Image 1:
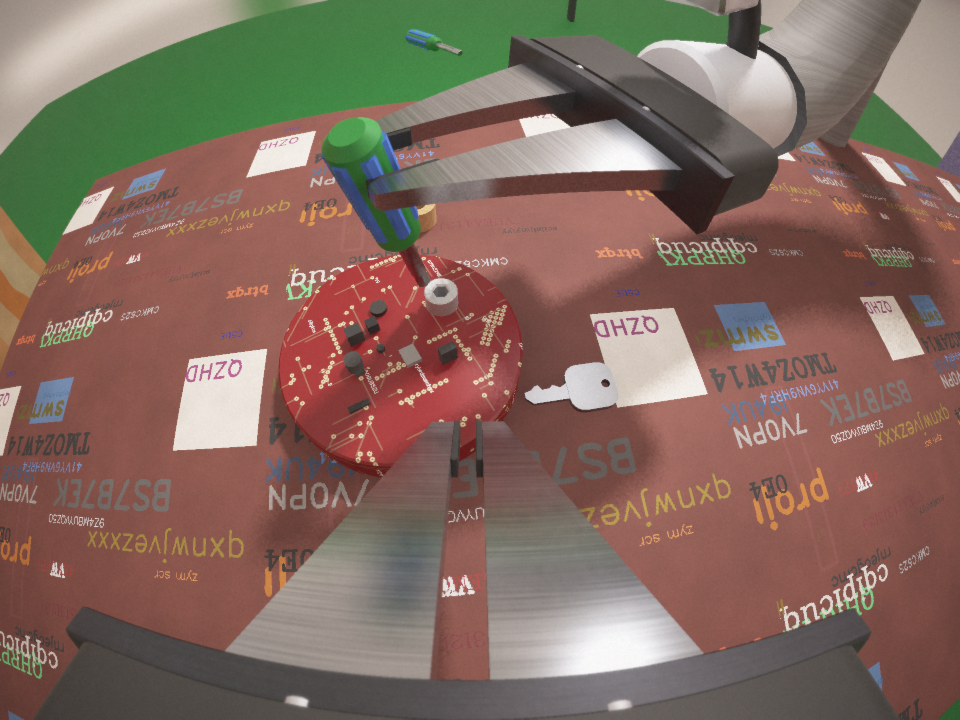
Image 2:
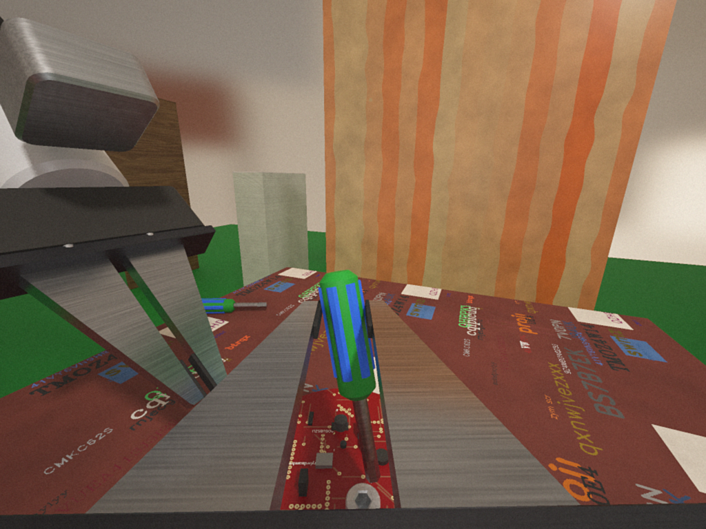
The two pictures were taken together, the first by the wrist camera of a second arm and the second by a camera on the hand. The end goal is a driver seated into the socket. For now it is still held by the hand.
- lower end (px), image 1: x=423, y=281
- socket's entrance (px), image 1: x=440, y=290
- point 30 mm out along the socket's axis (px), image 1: x=435, y=239
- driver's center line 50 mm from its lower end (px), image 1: x=389, y=215
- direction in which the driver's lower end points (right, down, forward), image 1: [0.10, 0.25, 0.96]
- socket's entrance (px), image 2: x=363, y=499
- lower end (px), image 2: x=373, y=478
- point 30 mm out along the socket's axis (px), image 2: x=364, y=442
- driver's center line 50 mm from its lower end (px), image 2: x=353, y=365
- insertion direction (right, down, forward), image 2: [-0.01, 0.96, 0.28]
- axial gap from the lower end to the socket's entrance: 4.7 mm
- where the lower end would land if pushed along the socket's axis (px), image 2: x=373, y=486
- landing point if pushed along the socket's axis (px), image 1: x=424, y=288
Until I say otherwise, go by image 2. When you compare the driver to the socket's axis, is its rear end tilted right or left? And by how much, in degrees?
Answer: left, 12°
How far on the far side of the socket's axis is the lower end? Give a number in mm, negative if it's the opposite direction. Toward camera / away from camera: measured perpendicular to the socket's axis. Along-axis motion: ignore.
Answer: 5.7
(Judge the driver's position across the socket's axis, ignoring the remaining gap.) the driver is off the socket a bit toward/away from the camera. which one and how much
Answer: away, 5.7 mm
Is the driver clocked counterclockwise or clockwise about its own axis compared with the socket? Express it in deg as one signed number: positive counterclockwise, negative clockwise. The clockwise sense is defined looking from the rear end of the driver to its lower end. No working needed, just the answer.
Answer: 0
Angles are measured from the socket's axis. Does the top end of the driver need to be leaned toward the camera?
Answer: Yes
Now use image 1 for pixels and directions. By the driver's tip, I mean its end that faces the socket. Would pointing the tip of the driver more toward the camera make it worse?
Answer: No
